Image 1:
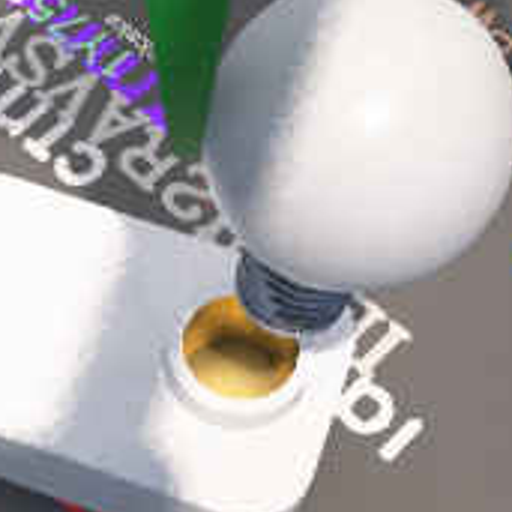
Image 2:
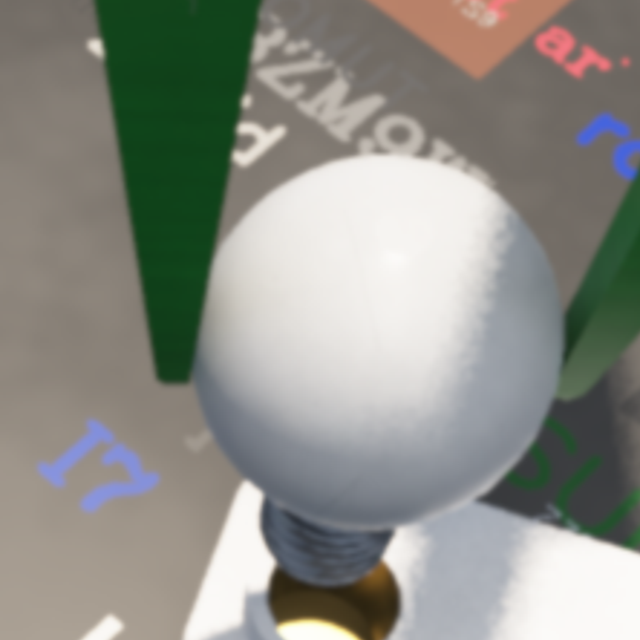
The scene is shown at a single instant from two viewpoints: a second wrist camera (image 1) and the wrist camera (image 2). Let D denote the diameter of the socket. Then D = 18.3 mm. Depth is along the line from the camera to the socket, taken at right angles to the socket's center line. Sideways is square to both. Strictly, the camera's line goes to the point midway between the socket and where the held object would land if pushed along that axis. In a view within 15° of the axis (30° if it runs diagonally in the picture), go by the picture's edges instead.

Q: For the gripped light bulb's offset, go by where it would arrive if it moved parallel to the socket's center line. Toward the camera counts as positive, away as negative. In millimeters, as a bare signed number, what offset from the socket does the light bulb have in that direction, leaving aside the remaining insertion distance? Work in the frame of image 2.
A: 1.8
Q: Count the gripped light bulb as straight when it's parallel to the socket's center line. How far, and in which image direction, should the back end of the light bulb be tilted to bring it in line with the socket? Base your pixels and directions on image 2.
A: 3° to the right
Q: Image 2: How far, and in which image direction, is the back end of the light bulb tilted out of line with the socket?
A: 3° to the left
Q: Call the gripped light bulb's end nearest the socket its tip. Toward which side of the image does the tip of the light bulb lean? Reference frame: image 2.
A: Right
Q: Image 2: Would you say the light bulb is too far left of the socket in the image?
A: Yes
